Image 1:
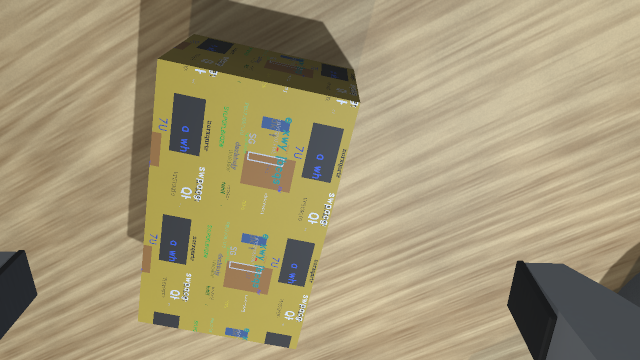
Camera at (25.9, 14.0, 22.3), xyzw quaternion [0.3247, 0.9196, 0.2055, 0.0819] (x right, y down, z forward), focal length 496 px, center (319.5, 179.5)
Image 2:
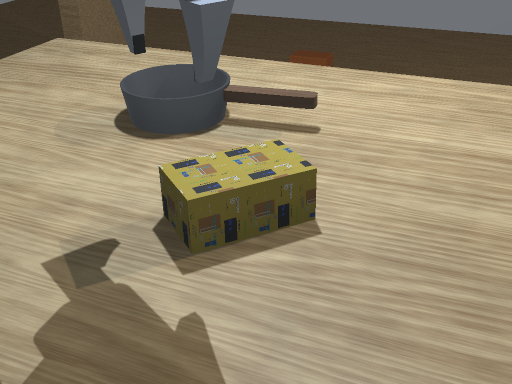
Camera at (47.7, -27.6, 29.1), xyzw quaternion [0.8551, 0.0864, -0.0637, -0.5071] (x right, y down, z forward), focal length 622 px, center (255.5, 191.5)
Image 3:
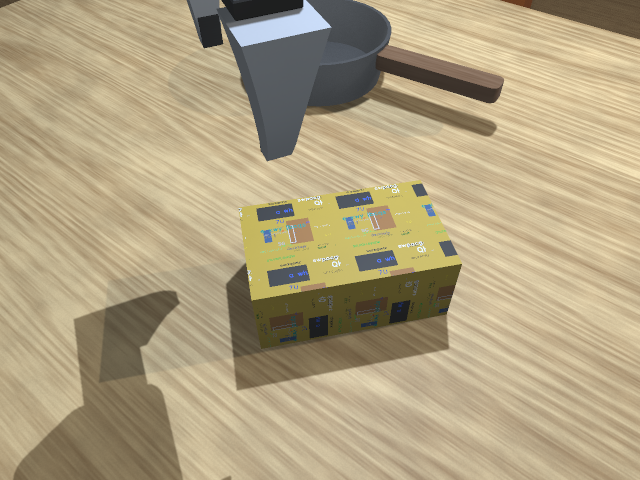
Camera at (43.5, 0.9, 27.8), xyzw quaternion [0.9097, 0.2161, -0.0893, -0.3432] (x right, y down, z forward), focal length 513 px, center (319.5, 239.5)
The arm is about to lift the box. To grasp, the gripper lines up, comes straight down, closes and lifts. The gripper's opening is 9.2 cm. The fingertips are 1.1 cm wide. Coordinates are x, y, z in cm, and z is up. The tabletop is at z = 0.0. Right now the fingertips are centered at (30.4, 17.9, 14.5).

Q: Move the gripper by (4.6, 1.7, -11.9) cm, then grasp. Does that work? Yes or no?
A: Yes

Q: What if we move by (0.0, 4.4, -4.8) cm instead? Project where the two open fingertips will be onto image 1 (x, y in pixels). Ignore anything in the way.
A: (231, 270) and (531, 277)

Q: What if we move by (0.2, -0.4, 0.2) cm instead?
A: (2, 270) and (496, 281)

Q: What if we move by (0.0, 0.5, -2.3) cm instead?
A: (102, 227) and (489, 235)

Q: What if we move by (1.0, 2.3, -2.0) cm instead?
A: (128, 305) and (498, 313)

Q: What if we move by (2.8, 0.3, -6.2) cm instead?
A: (89, 207) and (373, 212)
